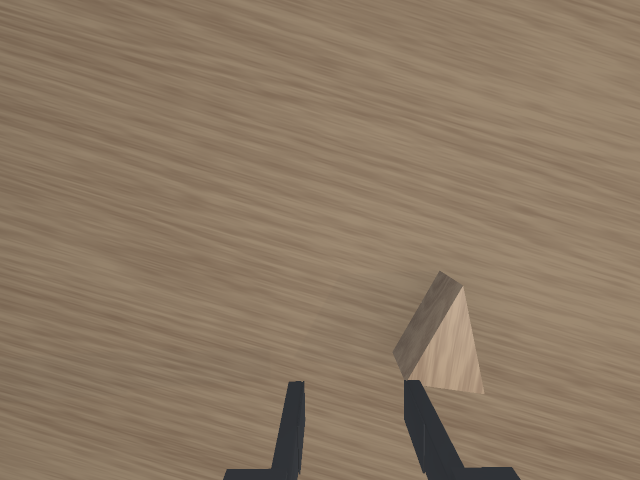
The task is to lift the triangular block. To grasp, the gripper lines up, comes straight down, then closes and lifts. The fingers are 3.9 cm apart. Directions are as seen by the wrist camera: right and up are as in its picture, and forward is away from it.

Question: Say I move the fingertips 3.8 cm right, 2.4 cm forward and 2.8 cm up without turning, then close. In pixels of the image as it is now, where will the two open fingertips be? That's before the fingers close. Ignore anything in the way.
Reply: (390, 318) and (477, 317)

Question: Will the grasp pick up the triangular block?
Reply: Yes.

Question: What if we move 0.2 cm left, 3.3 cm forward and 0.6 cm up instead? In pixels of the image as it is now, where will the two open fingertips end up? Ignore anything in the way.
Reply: (303, 361) and (386, 360)

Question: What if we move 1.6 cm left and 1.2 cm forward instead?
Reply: (267, 390) and (359, 389)
